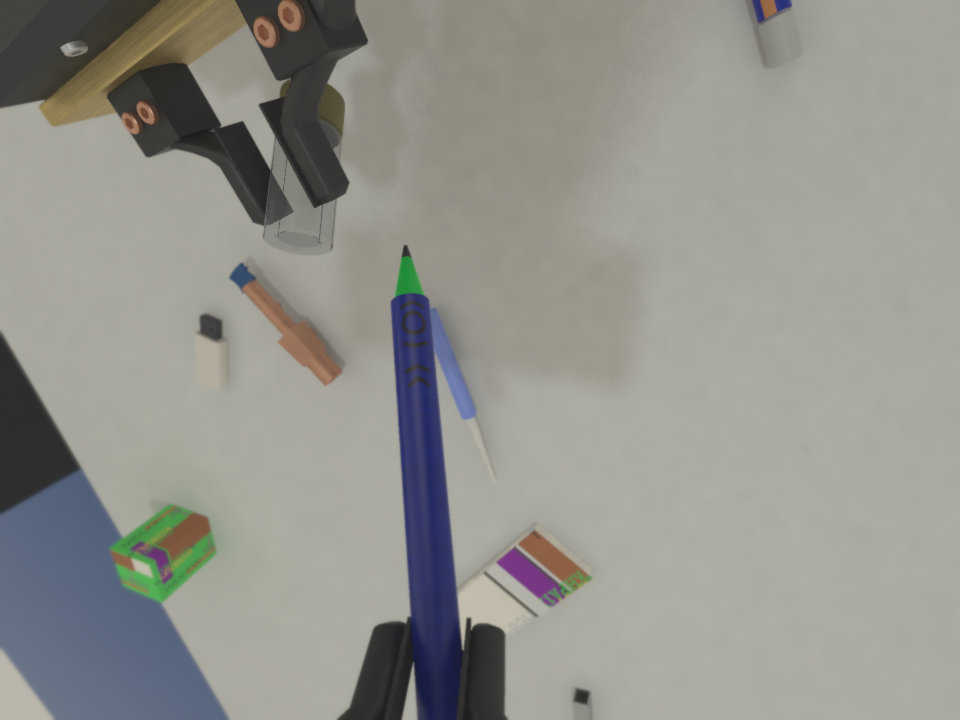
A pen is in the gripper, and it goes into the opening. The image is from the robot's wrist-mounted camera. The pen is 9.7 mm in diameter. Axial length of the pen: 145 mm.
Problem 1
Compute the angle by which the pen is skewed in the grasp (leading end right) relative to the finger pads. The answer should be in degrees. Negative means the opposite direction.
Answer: -8
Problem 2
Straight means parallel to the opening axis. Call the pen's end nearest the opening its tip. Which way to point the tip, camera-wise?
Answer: Toward the camera.
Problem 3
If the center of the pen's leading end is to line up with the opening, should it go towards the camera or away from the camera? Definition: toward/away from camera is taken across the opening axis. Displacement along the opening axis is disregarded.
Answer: away
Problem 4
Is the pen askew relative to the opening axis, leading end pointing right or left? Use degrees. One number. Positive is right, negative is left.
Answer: -5
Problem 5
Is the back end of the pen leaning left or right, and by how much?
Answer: Right, 5°
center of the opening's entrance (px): [298, 242]
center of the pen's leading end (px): [405, 245]
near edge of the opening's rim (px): [297, 233]
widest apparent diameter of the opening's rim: 42 px
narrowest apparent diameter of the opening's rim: 15 px
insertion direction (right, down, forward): [0.01, -0.98, 0.22]
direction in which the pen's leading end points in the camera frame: [-0.13, -0.92, 0.37]
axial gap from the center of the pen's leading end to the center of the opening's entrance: 2.5 mm
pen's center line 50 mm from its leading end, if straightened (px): [394, 439]
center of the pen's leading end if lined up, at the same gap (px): [297, 250]
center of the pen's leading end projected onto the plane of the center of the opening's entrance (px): [406, 237]
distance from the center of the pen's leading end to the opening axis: 30.0 mm
